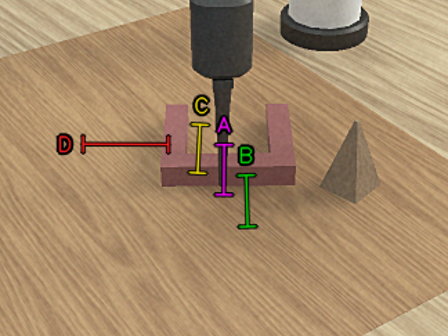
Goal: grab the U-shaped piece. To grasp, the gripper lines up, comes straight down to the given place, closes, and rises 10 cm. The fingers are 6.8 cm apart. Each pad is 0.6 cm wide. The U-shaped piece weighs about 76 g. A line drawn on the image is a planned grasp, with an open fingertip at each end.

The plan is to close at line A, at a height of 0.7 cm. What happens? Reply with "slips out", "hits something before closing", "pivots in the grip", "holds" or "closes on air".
holds
